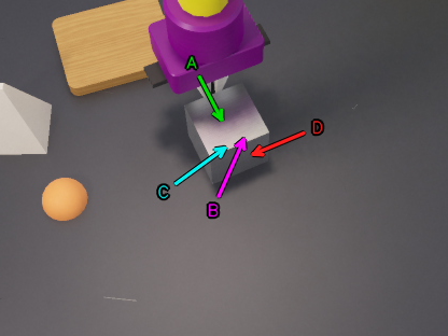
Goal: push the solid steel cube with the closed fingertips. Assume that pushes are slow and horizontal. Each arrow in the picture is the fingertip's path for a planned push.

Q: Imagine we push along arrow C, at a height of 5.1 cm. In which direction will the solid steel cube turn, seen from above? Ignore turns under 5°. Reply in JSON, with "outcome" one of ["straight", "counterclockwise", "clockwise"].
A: {"outcome": "counterclockwise"}

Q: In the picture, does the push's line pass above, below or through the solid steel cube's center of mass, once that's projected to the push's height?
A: Below it

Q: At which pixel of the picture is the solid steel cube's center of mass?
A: (227, 133)

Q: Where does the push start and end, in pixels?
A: From (175, 183) to (224, 148)
